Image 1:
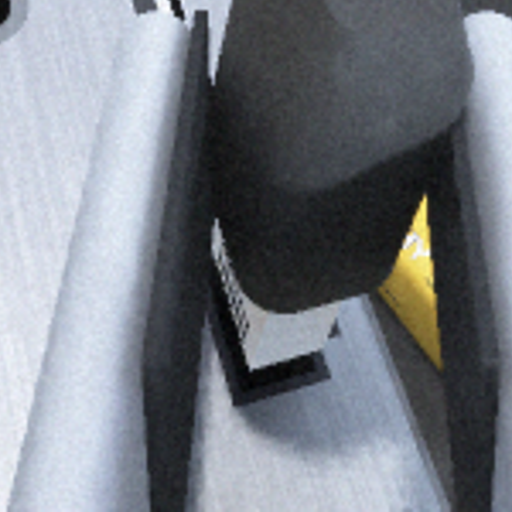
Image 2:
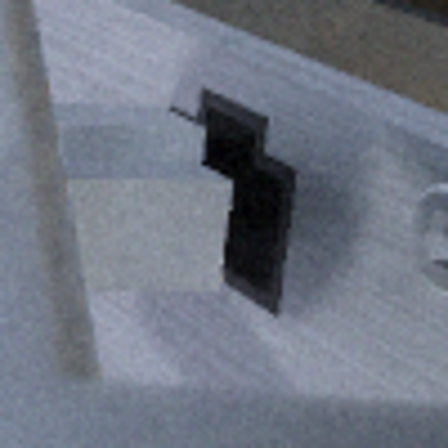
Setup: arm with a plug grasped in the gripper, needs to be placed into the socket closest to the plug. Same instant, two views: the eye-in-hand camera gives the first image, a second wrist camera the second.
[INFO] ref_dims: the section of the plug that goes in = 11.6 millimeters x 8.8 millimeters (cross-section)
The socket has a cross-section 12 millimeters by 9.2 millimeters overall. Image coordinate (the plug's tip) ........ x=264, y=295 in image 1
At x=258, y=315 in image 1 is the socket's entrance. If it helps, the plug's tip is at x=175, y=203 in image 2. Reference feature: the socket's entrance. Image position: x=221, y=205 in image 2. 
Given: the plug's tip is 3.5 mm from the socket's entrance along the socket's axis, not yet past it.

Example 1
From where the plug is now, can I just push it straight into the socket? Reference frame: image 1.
Yes. It's lined up and straight, so slide it straight in.
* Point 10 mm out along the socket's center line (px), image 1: x=276, y=258
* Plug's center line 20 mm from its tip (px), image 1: x=304, y=171
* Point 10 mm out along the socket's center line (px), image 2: x=87, y=204
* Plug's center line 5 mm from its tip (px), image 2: x=108, y=203
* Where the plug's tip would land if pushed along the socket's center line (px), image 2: x=221, y=204
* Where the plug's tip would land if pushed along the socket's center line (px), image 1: x=258, y=315
